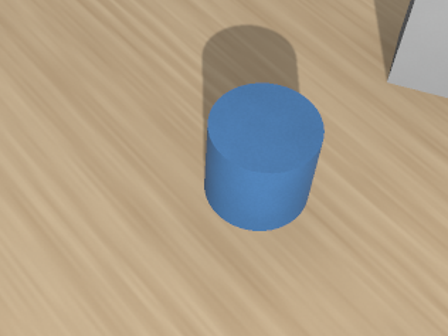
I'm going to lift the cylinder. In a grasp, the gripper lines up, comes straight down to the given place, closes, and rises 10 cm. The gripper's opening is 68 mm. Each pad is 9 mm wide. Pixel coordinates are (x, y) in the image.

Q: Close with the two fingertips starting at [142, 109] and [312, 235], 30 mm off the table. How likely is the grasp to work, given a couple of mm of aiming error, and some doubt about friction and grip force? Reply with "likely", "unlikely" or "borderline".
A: unlikely
